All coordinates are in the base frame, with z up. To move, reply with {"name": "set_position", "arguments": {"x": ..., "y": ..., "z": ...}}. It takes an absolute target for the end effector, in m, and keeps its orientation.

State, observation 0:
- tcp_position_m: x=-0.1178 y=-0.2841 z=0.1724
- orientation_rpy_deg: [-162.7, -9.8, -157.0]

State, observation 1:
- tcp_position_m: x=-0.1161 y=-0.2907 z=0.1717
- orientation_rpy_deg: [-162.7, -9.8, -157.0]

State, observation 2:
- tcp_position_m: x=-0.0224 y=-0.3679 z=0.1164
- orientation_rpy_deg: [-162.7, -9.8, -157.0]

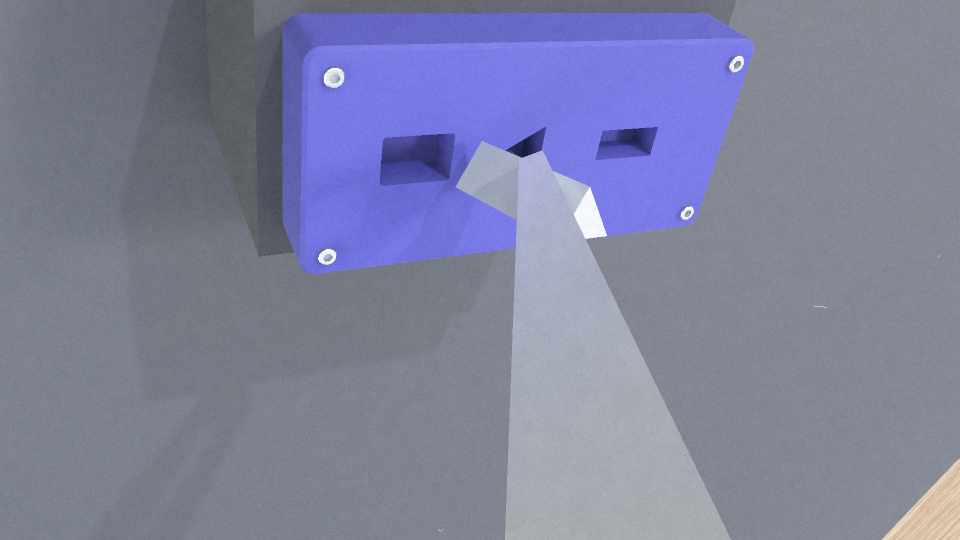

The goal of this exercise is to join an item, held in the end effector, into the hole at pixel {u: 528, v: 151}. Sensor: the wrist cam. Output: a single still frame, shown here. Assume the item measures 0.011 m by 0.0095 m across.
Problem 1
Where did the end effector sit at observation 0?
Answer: x=-0.1178 y=-0.2841 z=0.1724
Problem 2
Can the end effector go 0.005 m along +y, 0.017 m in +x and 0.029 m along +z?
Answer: {"name": "set_position", "arguments": {"x": -0.0054, "y": -0.3629, "z": 0.1454}}
